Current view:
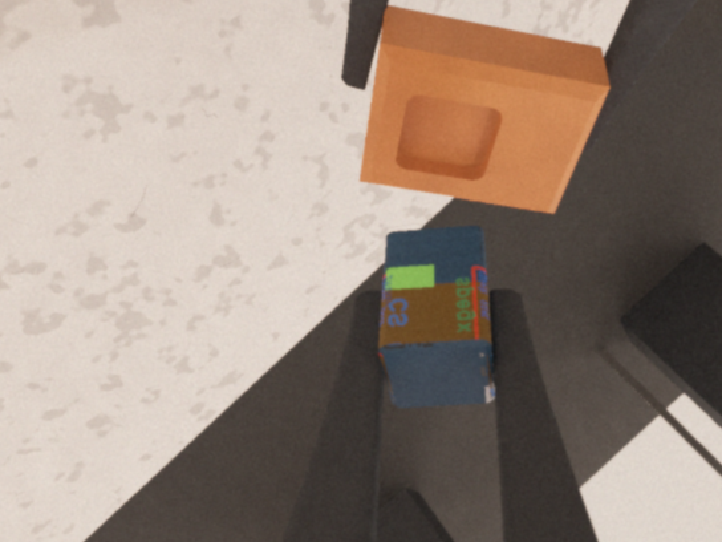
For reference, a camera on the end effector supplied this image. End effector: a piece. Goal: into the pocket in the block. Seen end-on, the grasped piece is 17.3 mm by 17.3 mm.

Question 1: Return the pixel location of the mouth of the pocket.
(447, 139)

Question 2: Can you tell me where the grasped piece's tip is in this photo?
(438, 259)

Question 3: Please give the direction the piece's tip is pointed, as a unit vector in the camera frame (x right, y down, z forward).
[-0.01, -0.74, 0.67]

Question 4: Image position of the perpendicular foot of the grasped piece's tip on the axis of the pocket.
(445, 238)

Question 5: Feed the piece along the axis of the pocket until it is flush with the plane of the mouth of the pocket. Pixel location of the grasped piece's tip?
(441, 161)

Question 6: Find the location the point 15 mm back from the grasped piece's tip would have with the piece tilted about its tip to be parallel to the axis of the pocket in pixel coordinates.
(436, 325)

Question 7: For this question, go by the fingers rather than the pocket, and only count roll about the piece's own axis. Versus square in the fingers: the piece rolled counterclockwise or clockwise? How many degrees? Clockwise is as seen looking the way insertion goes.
4.8 degrees counterclockwise

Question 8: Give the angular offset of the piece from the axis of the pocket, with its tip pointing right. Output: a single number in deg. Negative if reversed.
-1.5

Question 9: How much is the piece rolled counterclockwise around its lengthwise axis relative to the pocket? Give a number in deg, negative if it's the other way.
16.5

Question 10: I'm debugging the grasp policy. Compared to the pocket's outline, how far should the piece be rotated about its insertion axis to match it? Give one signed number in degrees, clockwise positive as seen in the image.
16.5°

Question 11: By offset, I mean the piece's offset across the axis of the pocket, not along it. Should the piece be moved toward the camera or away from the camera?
toward the camera

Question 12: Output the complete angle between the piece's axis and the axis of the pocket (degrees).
2.1
